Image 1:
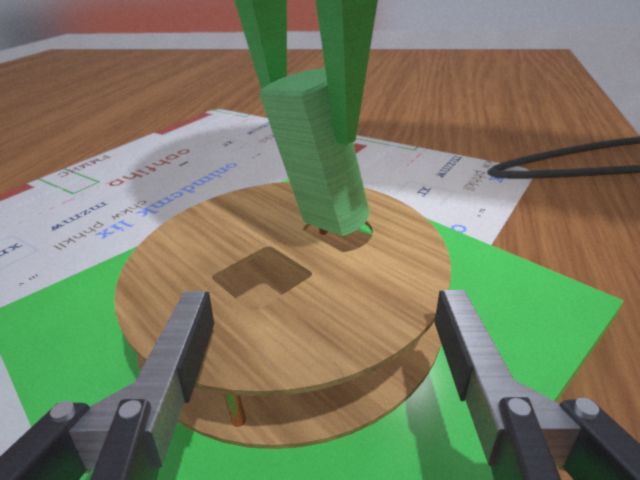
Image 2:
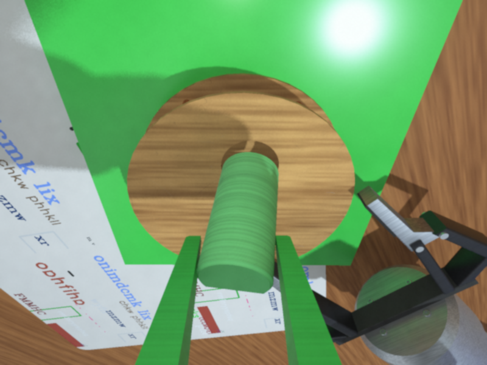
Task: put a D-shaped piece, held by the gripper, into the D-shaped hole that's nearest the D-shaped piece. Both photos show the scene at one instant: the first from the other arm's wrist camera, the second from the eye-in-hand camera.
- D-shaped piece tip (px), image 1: (336, 220)
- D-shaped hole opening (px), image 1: (337, 231)
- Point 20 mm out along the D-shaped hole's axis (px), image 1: (335, 192)
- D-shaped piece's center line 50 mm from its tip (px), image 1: (304, 112)
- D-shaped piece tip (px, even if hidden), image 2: (250, 172)
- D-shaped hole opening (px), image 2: (250, 166)
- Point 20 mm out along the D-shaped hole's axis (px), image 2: (251, 188)
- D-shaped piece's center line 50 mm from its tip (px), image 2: (237, 255)
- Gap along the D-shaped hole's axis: 5.9 mm
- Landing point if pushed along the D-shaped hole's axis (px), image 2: (250, 166)
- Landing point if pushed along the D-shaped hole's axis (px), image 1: (337, 231)
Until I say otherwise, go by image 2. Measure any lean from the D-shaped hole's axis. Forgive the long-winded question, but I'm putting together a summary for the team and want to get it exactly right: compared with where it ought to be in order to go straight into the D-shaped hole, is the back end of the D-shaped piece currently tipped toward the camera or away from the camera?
Away
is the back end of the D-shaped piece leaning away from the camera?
yes
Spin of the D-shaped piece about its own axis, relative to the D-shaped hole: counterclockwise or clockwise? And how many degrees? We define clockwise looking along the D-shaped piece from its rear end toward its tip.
Counterclockwise, 1°
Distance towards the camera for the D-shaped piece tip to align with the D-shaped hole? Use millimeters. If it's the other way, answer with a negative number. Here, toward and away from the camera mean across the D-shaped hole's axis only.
0.0
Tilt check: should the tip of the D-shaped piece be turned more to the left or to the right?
left
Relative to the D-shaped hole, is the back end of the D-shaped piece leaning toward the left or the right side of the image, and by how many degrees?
Toward the left side, 8 degrees
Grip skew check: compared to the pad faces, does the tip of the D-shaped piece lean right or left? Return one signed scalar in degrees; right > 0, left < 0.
+8
